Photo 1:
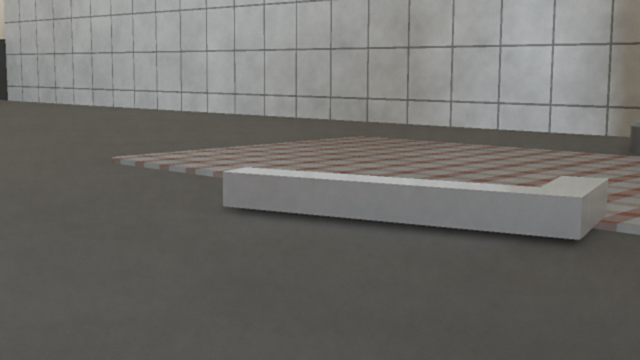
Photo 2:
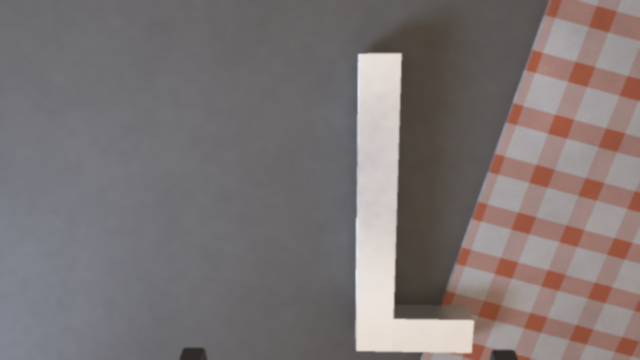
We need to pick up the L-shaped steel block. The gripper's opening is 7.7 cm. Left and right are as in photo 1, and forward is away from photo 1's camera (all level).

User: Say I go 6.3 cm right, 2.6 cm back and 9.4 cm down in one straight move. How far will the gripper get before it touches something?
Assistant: All the way
